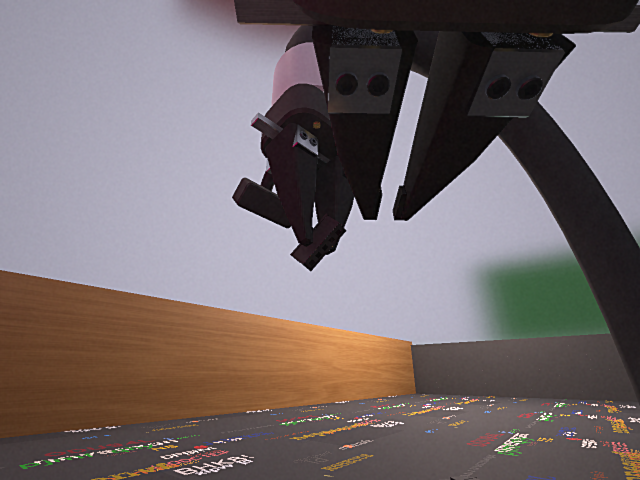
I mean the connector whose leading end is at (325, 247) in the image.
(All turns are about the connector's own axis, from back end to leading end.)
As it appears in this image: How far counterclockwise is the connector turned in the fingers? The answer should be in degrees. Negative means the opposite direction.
-16
